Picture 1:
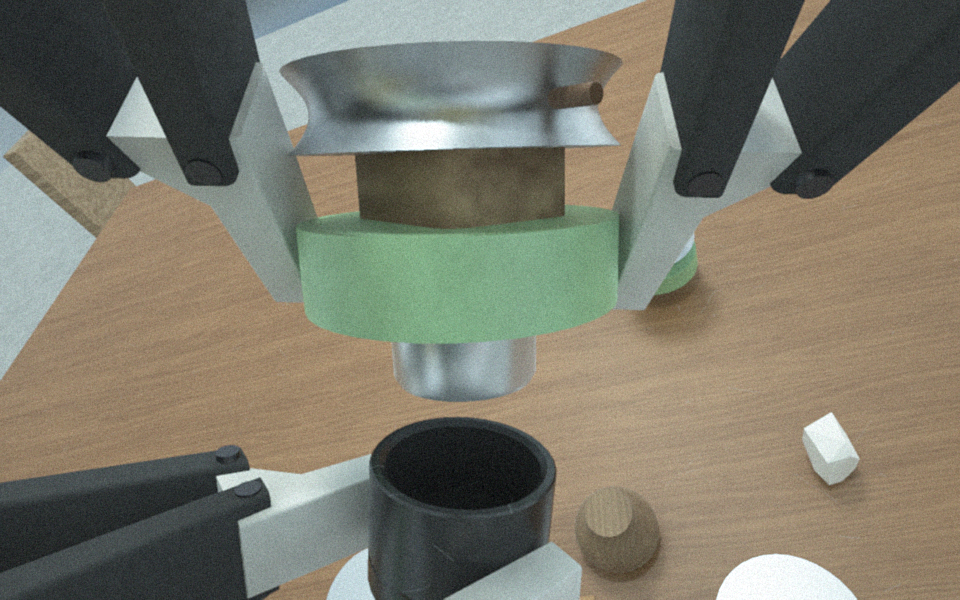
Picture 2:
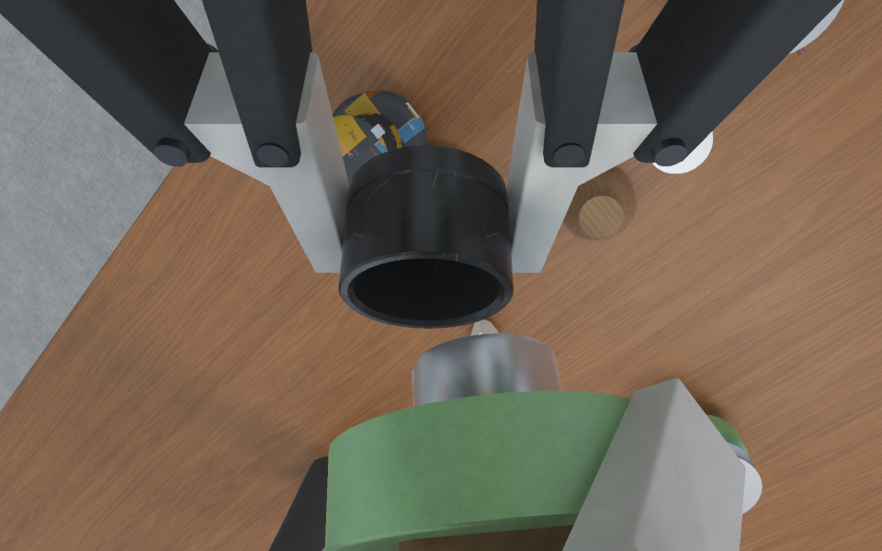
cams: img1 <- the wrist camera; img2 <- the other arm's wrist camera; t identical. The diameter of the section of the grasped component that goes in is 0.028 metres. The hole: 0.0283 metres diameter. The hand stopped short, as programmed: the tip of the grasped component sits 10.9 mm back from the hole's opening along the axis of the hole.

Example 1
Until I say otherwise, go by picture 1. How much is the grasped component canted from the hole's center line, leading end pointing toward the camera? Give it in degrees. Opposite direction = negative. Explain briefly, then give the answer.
If it were straight, the grasped component would be seen about 67° from end-on
It's seen about 69° from end-on
Its back end leans 69 - 67 = 2° away from the camera, so its leading end points toward the camera
Final answer: 2

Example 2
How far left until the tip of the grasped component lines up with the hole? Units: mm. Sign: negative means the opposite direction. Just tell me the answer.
-0.6

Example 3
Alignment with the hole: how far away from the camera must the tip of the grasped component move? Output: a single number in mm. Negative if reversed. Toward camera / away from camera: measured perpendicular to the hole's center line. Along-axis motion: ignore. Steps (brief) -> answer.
Picture 1: leading end at (465, 374), hole at (463, 458)
Picture 2: leading end at (482, 362), hole at (426, 296)
Let g be the gap along the axis, d the offset away from picture 1's camera, and s the offset to the right in picture 1
s ≈ -0.6 mm
In picture 1 it looks 16.1 mm out along the axis: 0.86 g + 0.51 d = 16.1
In picture 2 it looks 11.3 mm across the axis (right is positive): 0.83 d - 0.56 s = 11.3
Solving: g = 10.9 mm, d = 13.2 mm
Final answer: -13.2

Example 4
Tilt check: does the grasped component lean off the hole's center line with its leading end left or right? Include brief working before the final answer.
Leading end at (465, 374)
50 mm back along its center line: (454, 110)
If it were straight, that would be at (481, 110)
The difference has a component of 27.0 px left
At about 5.65 px/mm, that's 27.0 / 5.65 = 4.8 mm
Its back end leans asin(4.8 / 50) = 6° that way, so its leading end points right
Final answer: right
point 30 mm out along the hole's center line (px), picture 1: (473, 298)
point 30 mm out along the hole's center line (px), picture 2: (423, 458)
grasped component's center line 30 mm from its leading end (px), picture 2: (502, 531)
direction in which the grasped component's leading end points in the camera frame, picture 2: [-0.07, -0.85, 0.52]
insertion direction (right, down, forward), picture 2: [0.00, -0.88, 0.47]
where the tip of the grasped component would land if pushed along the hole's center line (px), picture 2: (480, 311)
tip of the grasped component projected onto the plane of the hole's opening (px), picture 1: (462, 424)

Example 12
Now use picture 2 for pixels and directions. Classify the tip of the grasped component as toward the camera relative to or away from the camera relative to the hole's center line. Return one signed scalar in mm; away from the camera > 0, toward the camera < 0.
7.5

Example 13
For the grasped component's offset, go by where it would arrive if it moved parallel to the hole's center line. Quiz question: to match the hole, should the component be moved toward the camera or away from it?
Toward it
